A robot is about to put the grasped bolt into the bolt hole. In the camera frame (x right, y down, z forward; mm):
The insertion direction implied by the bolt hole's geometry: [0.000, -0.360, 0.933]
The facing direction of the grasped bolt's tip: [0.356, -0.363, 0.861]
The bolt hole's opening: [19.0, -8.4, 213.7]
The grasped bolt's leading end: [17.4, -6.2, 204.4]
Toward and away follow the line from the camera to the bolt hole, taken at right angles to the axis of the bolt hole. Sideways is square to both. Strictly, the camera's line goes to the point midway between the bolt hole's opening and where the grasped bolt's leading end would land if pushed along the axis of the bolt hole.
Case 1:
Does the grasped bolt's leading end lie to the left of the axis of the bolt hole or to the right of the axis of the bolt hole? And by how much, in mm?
1 mm left
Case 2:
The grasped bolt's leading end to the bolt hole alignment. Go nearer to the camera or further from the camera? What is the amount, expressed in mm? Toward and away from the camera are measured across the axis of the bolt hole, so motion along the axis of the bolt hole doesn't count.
2 mm further
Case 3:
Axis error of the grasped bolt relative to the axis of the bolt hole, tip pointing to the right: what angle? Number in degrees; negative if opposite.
21
